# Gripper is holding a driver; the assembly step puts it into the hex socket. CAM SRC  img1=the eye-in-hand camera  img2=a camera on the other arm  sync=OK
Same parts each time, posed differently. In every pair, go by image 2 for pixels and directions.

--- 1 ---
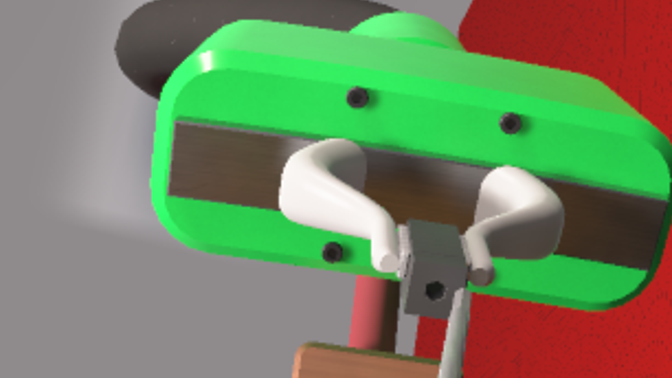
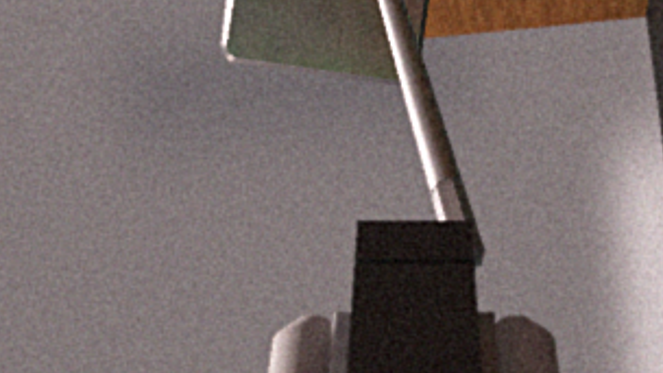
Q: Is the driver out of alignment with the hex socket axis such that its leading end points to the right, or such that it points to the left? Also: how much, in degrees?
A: 8° right
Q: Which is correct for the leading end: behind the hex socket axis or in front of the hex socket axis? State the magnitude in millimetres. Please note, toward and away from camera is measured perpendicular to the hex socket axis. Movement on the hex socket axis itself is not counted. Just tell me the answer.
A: 0.5 mm behind
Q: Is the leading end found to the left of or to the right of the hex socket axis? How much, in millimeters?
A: 4.6 mm right
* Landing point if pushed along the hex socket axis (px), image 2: [469, 267]

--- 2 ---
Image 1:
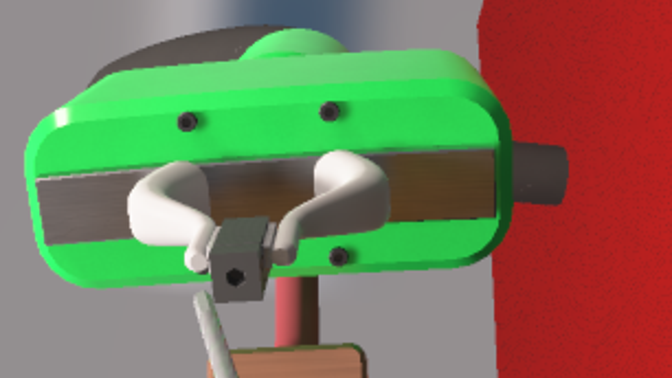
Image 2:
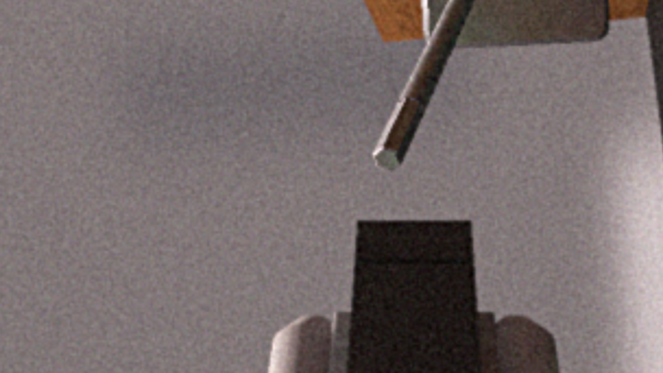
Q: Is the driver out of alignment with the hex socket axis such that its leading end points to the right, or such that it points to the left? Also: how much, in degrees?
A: 14° left
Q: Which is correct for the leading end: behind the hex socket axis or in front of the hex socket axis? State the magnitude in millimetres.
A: 4.1 mm behind
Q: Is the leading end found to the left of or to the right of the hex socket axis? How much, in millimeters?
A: 2.8 mm left
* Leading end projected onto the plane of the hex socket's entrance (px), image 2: [381, 299]

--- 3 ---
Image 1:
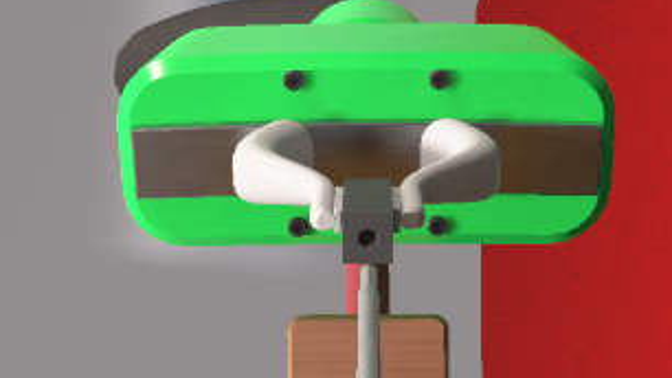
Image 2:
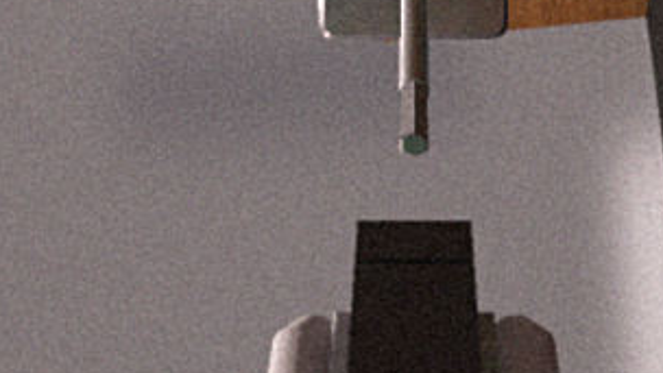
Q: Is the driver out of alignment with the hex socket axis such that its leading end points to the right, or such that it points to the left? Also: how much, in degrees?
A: 0°
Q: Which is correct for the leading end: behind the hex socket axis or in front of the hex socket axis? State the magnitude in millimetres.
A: 0.0 mm
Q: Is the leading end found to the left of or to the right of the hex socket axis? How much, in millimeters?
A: 0.0 mm
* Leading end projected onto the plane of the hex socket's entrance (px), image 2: [414, 265]

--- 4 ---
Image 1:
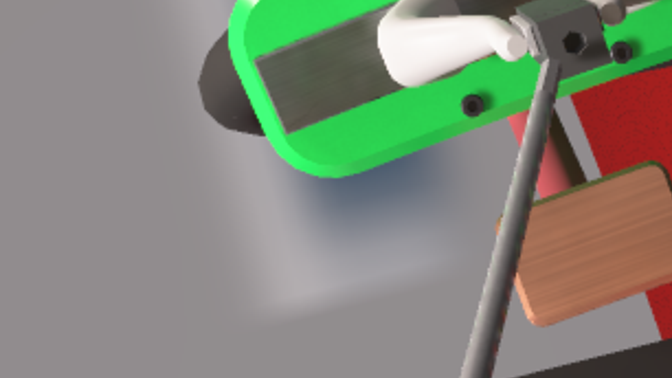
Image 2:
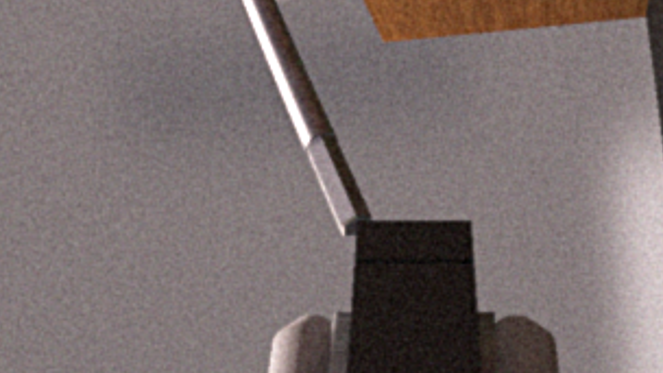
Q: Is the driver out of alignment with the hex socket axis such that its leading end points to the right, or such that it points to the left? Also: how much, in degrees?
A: 22° right
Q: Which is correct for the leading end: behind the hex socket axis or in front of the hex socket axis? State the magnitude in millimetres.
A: 1.4 mm in front
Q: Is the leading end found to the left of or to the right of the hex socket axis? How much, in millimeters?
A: 5.0 mm left
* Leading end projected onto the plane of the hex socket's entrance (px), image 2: [355, 250]

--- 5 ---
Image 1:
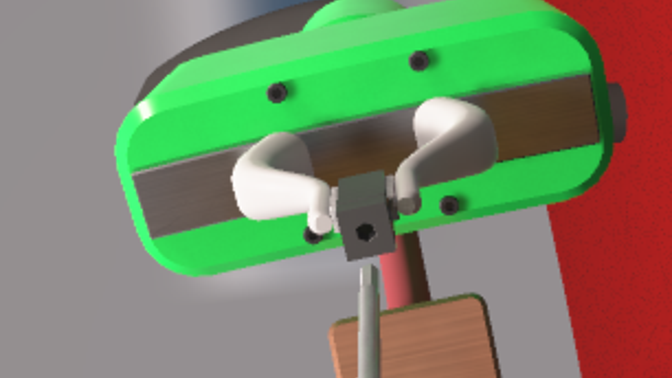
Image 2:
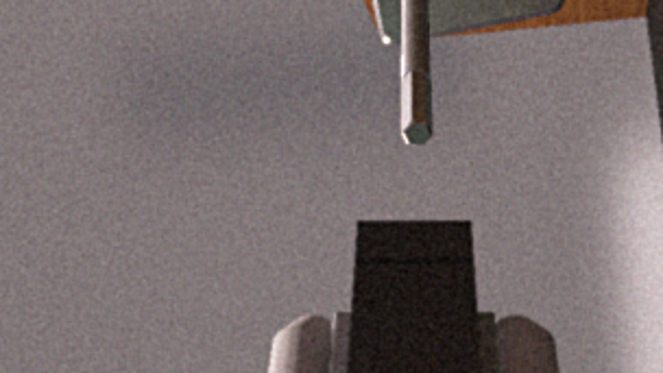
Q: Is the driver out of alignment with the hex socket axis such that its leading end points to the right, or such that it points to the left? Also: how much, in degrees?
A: 0°
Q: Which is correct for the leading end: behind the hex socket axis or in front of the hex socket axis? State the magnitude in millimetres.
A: 1.0 mm in front
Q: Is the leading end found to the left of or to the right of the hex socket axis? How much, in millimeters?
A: 0.3 mm right
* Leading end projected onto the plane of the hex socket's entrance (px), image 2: [417, 255]

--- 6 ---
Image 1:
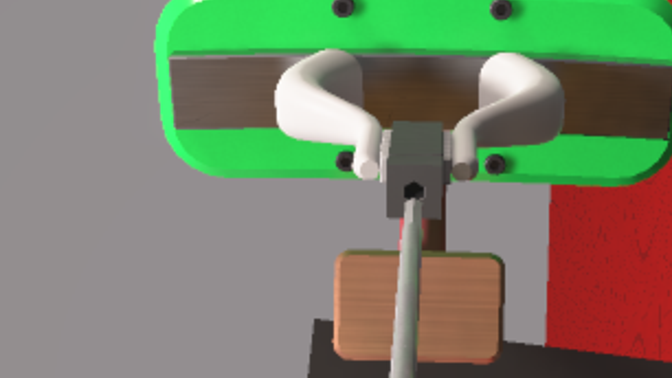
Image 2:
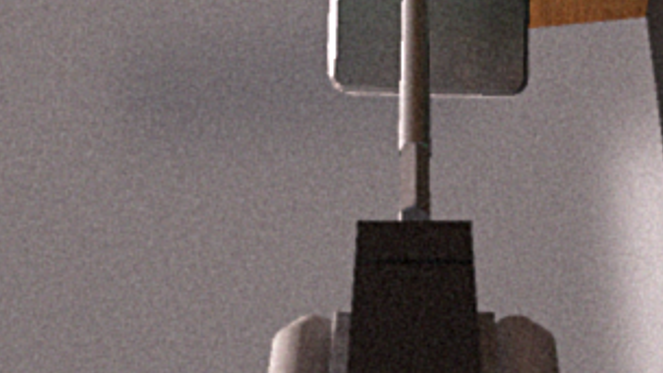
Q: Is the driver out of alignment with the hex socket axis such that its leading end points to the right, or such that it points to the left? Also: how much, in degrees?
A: 0°
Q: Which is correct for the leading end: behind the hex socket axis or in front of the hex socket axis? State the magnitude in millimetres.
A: 0.0 mm
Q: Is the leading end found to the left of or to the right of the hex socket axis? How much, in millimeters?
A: 0.1 mm right
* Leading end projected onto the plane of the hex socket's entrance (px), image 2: [414, 264]
